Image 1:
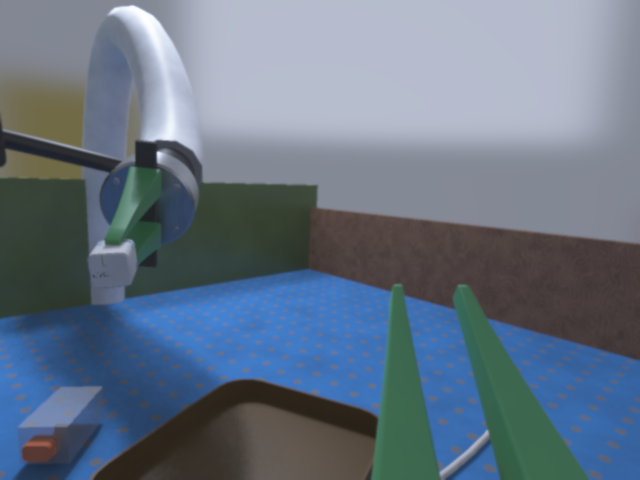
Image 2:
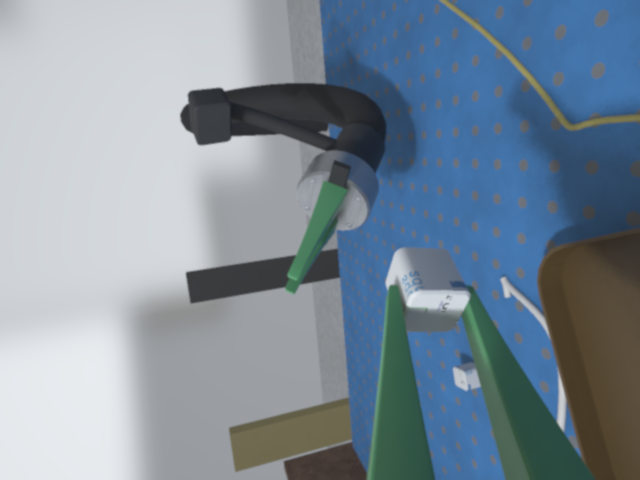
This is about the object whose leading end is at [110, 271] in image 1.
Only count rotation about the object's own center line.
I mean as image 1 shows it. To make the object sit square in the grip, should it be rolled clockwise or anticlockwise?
clockwise
